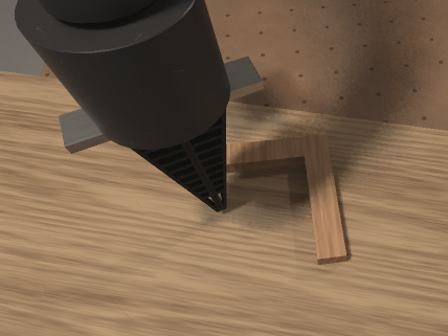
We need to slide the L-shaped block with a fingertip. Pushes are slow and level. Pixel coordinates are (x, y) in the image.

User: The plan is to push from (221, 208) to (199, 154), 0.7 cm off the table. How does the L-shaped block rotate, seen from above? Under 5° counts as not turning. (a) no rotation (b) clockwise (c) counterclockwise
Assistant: b

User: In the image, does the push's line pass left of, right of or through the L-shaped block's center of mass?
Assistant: Left of it

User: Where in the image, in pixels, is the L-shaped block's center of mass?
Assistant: (290, 177)
